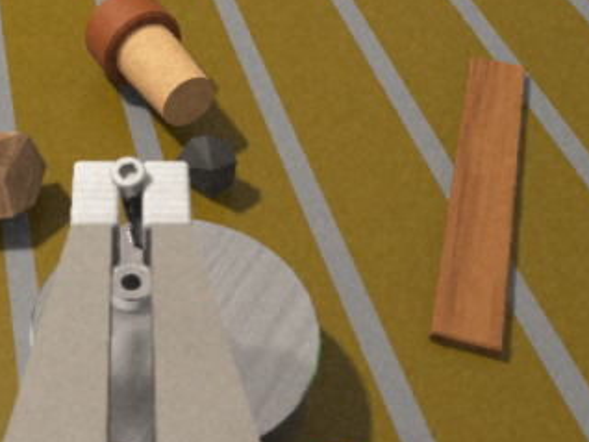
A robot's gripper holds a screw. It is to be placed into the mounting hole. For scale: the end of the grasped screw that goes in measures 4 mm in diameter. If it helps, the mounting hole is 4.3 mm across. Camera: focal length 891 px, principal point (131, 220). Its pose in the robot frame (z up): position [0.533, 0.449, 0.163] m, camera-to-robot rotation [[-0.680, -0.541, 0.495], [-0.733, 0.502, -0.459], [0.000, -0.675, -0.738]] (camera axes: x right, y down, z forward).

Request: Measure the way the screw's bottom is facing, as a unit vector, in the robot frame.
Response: [0.12, -0.24, -0.96]
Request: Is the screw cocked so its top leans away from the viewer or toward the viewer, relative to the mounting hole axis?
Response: toward
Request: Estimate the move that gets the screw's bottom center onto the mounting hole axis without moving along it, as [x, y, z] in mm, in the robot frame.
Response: [0.9, 1.8, 0.0]
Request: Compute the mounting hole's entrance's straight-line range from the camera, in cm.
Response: 18.0 cm
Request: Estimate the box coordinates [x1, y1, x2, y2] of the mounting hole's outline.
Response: [120, 273, 141, 290]
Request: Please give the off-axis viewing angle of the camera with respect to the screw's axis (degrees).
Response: 27
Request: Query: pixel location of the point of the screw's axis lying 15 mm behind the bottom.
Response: (133, 203)
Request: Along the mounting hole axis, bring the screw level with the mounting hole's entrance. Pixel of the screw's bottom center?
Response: (140, 280)
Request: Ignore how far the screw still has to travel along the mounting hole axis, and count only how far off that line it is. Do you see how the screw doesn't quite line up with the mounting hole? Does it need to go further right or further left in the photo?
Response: It needs to go further left.
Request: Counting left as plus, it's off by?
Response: -2 mm
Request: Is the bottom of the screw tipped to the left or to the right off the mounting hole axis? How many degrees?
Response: 5° right
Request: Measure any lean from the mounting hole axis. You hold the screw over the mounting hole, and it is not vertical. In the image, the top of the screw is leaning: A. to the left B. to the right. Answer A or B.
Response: A
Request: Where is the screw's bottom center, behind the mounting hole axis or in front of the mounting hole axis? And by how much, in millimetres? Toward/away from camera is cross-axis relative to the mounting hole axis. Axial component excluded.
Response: 1 mm behind
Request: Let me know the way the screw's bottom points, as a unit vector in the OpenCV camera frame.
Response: [0.10, 0.47, 0.88]
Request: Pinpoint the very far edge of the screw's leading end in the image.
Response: (140, 232)
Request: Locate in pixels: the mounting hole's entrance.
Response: (131, 282)
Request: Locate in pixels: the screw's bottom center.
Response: (141, 241)
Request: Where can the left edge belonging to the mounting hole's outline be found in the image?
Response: (120, 282)
